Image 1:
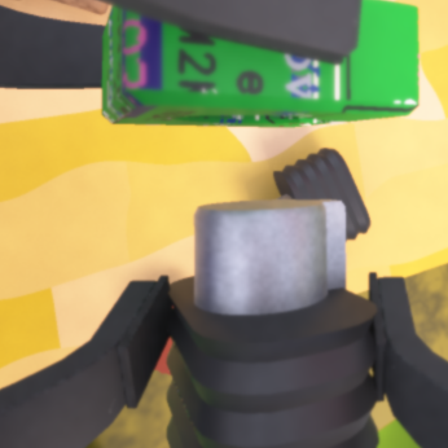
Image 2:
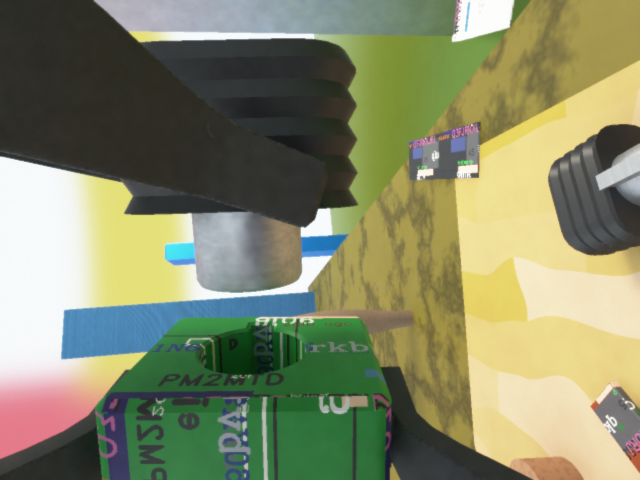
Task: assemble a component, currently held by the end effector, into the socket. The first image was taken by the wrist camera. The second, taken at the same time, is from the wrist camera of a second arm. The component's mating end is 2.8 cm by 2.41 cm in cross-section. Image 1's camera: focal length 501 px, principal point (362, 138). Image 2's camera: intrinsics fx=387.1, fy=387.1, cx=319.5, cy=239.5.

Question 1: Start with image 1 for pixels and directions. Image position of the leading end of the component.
(261, 204)

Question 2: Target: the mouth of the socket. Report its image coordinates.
(247, 119)

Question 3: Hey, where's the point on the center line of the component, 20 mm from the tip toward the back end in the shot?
(262, 312)

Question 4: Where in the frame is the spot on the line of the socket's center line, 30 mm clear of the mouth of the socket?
(247, 282)

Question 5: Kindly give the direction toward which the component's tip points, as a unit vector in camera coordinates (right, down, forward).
[-0.02, -1.00, 0.05]

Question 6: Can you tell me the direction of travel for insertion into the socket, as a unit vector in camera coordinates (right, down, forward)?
[0.00, -1.00, 0.02]

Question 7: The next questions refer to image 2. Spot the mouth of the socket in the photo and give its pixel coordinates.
(253, 347)

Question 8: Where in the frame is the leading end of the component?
(251, 278)

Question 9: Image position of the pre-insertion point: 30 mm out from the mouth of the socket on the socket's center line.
(249, 219)

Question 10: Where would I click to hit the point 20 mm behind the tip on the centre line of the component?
(245, 192)

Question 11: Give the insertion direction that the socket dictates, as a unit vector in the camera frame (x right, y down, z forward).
[0.01, 0.99, 0.15]

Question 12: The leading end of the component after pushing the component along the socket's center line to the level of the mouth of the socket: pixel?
(253, 343)

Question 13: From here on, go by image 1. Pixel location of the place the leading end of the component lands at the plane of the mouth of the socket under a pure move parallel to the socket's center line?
(261, 120)

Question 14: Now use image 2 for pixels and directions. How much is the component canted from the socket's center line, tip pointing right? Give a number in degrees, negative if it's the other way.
1

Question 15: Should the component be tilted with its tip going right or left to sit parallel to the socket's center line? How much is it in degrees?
left, 1 degree

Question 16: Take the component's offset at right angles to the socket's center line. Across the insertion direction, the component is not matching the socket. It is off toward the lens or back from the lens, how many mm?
Back from the lens, 2.6 mm.

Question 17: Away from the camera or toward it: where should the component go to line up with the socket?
Toward it

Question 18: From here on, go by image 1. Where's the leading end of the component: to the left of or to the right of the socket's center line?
right

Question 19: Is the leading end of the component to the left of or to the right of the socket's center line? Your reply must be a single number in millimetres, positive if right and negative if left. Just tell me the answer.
2.6

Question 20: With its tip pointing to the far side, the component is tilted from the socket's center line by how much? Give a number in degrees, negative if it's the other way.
1
